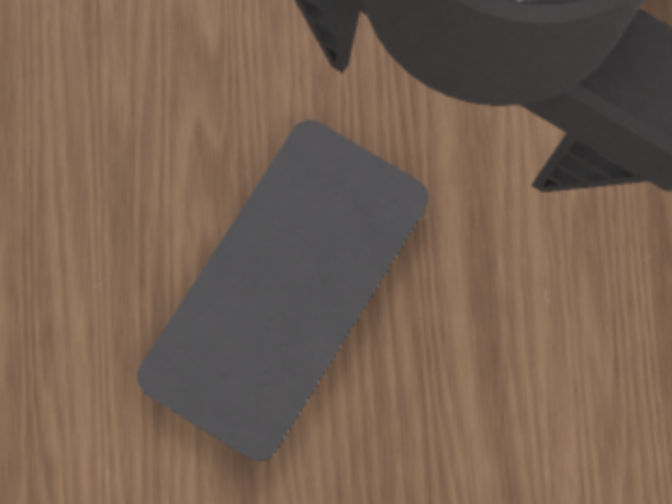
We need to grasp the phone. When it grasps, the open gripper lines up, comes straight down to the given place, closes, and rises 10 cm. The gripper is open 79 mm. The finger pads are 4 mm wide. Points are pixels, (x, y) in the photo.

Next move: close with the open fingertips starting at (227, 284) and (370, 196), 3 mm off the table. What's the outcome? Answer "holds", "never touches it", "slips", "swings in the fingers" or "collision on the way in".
collision on the way in
